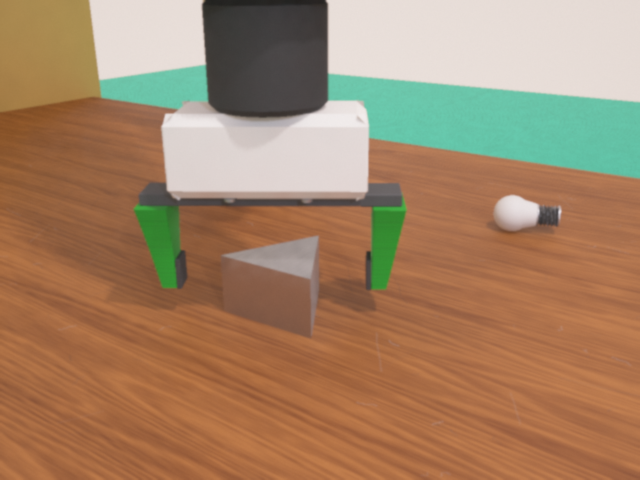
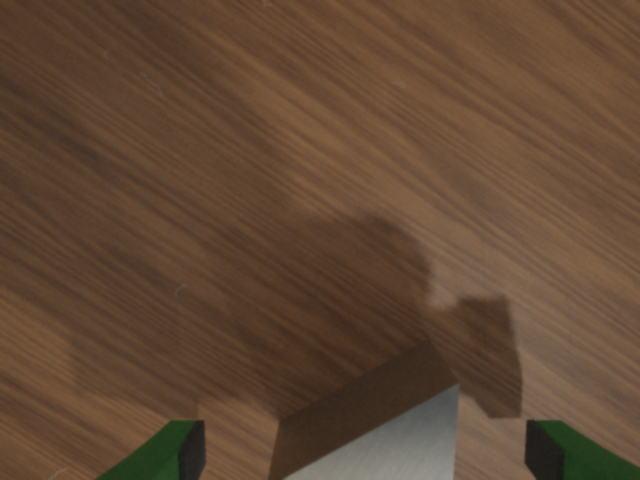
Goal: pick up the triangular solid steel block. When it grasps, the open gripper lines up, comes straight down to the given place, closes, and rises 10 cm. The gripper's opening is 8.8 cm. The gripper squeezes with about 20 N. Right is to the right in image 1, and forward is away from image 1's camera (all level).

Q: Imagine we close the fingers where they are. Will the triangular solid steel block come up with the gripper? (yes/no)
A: yes
